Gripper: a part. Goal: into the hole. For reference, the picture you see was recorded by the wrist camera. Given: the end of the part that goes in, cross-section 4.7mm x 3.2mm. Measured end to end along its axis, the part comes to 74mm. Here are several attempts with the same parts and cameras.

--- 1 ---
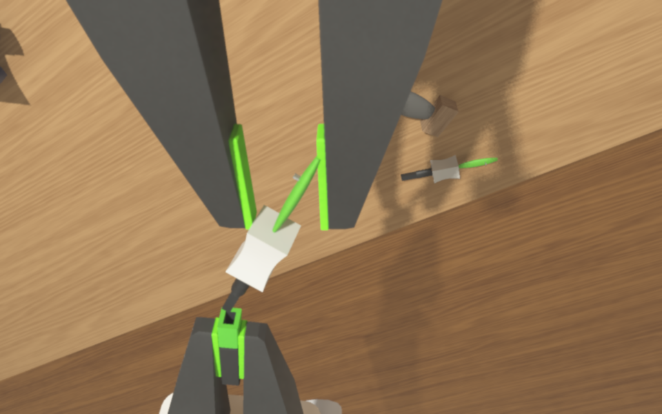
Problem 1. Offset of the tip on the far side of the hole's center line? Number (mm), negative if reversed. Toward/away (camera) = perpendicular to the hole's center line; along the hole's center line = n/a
0.1

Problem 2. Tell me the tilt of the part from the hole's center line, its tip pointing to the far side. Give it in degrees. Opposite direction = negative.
5

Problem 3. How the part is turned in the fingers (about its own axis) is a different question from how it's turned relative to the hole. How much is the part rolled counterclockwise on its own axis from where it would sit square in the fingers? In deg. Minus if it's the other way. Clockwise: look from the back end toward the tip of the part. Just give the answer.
-14

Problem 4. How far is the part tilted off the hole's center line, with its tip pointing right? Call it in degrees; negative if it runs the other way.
-19
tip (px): (228,306)
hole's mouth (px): (229,317)
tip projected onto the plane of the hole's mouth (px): (228,317)

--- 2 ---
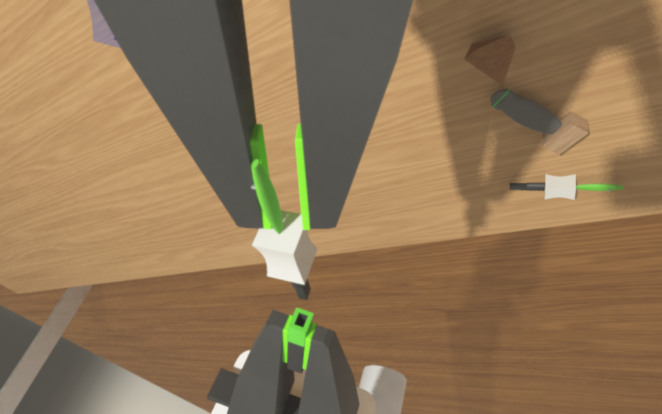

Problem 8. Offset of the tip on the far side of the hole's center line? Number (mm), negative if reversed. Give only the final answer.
3.1

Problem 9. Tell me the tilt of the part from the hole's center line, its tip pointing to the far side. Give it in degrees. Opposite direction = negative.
5

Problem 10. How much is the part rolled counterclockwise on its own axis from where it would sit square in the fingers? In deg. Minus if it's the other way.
-15

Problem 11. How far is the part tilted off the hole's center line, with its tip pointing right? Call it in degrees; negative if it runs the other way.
11
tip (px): (305,293)
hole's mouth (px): (301,319)
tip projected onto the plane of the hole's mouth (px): (303,312)

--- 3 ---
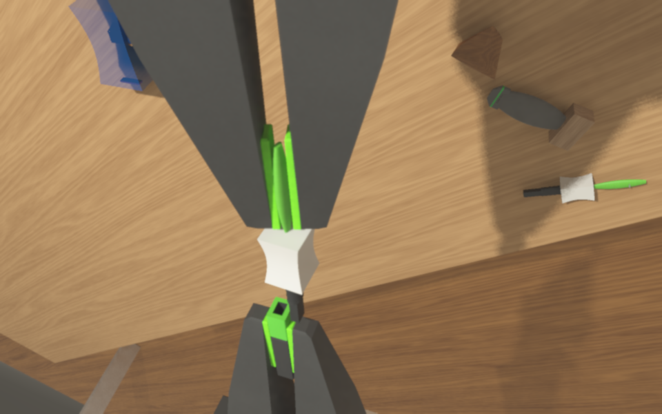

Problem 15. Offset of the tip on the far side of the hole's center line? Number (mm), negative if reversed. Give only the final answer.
-4.9

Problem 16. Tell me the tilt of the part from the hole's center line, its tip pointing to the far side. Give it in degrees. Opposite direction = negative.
0

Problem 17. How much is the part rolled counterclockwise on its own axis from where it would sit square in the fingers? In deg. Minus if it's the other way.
-21

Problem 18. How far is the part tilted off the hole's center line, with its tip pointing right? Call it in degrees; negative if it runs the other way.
0
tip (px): (297,317)
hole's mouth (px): (280,308)
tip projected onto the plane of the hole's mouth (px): (297,317)

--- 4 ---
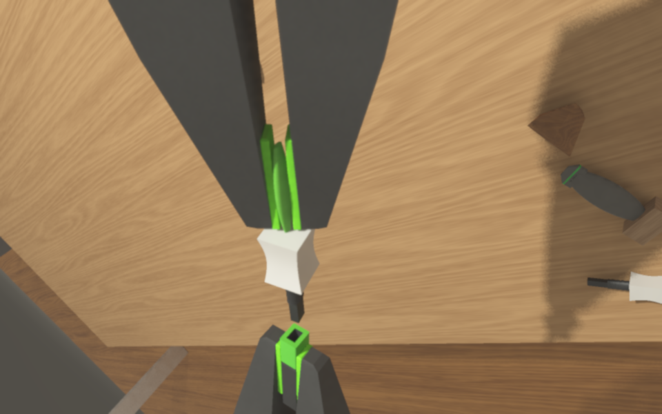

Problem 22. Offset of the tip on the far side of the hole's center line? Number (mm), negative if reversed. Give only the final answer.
0.6

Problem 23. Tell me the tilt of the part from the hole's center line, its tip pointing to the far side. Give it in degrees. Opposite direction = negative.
5

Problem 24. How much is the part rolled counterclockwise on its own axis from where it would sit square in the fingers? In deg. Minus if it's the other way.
-22

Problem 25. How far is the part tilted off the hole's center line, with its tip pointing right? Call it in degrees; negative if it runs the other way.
3
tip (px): (297,317)
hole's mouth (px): (294,335)
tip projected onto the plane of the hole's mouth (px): (298,333)

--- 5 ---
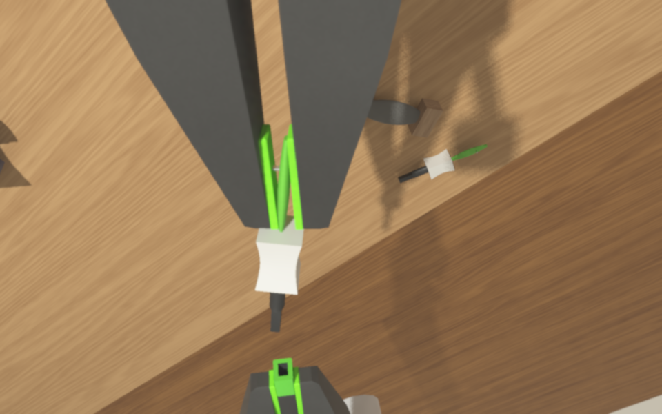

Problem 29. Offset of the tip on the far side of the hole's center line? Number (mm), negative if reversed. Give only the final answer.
1.3

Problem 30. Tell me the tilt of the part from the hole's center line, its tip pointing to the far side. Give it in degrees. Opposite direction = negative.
-5

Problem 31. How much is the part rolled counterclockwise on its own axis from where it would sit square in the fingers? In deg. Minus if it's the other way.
0

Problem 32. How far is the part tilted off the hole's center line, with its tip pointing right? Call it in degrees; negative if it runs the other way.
-9
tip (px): (275,326)
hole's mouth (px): (282,369)
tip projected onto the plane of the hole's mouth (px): (282,366)
